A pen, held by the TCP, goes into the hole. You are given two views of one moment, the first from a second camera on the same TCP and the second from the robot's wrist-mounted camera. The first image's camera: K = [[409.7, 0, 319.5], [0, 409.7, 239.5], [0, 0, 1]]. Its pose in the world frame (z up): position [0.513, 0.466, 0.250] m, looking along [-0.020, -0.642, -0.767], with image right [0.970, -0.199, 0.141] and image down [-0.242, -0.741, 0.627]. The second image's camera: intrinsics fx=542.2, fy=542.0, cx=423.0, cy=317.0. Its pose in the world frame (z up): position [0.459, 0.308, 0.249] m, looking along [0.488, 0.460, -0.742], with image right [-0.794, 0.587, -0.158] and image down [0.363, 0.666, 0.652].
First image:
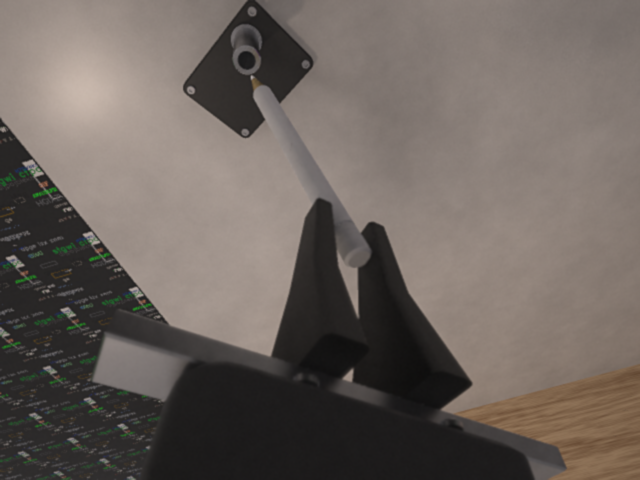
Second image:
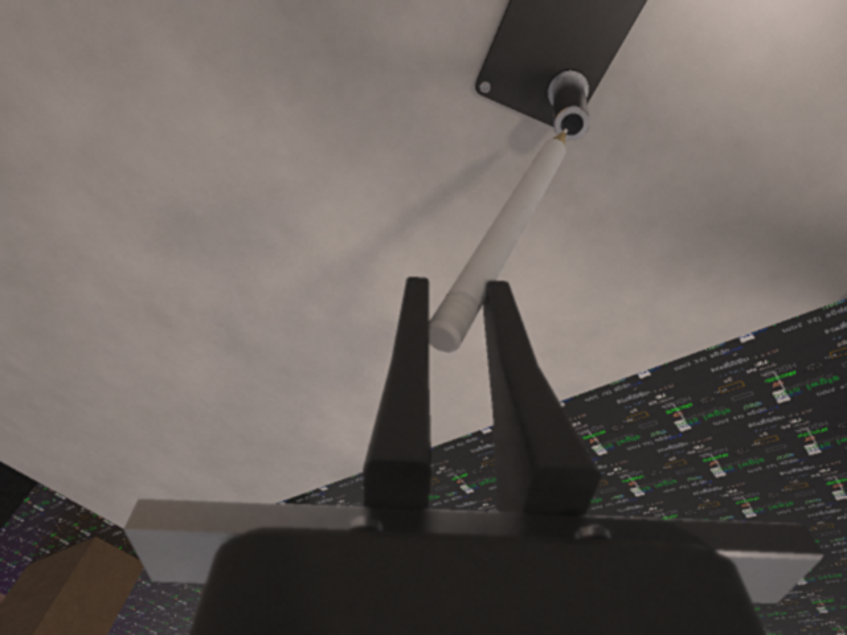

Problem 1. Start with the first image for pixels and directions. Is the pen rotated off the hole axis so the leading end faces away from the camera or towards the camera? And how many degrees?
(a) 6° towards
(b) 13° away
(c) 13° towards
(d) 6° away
a

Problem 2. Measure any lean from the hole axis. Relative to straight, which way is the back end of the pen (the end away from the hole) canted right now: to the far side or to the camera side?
Far side

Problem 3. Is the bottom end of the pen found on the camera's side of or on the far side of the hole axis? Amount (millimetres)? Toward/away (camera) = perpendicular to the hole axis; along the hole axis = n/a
far side, 4.1 mm

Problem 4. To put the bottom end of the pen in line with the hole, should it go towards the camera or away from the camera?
towards

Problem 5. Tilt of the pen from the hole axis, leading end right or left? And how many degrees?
left, 13°

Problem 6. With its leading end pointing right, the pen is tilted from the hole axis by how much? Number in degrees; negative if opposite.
-13
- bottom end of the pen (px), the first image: (251, 76)
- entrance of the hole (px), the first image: (246, 60)
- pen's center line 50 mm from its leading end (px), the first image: (277, 120)
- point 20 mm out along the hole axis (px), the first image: (246, 71)
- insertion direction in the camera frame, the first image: [-0.14, -0.63, 0.77]
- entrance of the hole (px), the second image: (572, 124)
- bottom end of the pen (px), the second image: (565, 130)
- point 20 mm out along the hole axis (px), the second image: (574, 143)
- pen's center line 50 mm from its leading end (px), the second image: (536, 179)
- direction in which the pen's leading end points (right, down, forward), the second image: [0.40, -0.60, 0.70]
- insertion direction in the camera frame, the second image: [0.16, -0.65, 0.74]
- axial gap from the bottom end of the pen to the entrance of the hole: 14.3 mm
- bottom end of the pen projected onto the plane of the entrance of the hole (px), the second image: (564, 117)
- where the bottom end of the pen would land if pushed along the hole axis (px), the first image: (251, 68)

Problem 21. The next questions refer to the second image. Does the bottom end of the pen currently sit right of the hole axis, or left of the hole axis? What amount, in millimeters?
left, 2.9 mm

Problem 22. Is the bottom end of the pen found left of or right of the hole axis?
left

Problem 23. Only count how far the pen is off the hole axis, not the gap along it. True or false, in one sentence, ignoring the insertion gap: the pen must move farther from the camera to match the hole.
True, it must move farther from the camera.

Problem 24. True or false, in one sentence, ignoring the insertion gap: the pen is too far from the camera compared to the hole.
False, it is not too far from the camera.

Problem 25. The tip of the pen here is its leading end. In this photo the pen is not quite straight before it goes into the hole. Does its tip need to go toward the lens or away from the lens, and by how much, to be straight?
Toward the lens, 4°

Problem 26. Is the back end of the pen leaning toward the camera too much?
Yes
